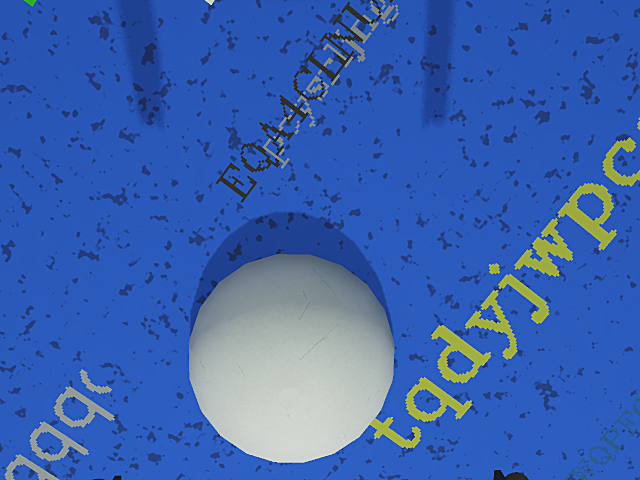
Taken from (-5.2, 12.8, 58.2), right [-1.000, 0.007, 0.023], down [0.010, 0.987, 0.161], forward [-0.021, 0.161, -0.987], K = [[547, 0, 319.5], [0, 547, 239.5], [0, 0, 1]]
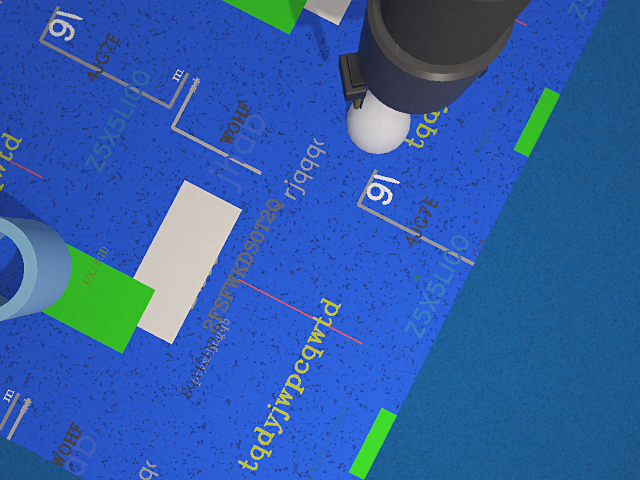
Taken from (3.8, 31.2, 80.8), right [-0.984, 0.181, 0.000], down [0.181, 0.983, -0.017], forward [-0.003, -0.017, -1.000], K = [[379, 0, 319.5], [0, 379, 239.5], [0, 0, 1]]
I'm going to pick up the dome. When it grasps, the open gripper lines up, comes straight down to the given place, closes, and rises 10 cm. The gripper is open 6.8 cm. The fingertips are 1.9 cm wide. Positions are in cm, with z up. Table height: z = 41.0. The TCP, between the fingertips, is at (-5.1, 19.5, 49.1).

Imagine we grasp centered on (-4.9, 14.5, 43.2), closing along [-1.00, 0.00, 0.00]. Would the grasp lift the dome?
No.
